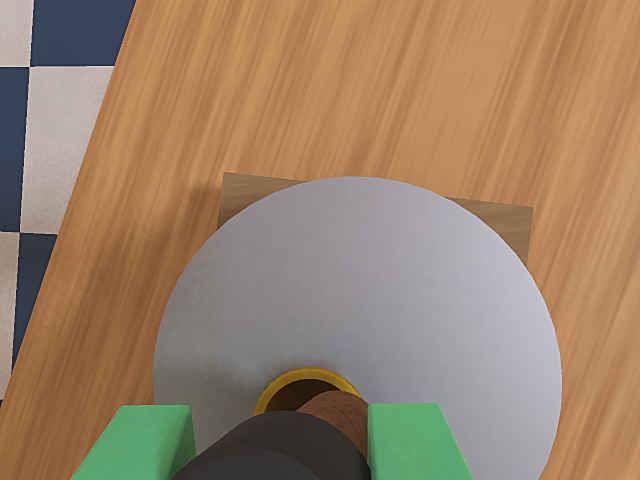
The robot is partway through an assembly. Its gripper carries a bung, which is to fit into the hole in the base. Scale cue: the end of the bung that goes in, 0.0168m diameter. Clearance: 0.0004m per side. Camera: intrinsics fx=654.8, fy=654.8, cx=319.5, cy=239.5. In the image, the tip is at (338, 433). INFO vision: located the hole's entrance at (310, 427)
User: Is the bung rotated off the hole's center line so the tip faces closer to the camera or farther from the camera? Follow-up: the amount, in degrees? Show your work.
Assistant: Tip at (338, 433)
20 mm back along its center line: (310, 472)
If it were straight, that would be at (332, 472)
The difference has a component of 7.5 px farther from the camera
At about 6.9 px/mm, that's 7.5 / 6.9 = 1.1 mm
Its back end leans asin(1.1 / 20) = 3° that way, so its tip points closer to the camera
Final answer: closer, 3 deg
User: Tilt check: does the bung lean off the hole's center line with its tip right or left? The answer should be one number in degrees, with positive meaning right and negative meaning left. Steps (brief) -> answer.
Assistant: Tip at (338, 433)
20 mm back along its center line: (310, 472)
If it were straight, that would be at (332, 472)
The difference has a component of 21.4 px left
At about 6.93 px/mm, that's 21.4 / 6.93 = 3.1 mm
Its back end leans asin(3.1 / 20) = 9° that way, so its tip points right
Final answer: 9
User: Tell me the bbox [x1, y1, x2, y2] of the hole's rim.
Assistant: [261, 378, 359, 476]
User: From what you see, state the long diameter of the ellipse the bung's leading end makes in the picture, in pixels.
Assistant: 89 px
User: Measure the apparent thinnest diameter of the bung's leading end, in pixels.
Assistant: 82 px
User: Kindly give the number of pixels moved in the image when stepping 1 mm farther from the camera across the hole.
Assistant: 5.6
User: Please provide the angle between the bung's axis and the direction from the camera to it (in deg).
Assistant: 20 deg
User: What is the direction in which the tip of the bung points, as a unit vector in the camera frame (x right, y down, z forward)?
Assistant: [0.24, 0.00, 0.97]
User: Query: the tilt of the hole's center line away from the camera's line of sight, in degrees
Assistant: 16 deg
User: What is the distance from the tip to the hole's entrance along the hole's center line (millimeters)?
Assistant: 2.3 mm
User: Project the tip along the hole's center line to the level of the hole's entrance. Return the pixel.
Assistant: (339, 430)
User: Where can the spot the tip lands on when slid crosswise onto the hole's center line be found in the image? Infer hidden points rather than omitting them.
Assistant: (309, 431)
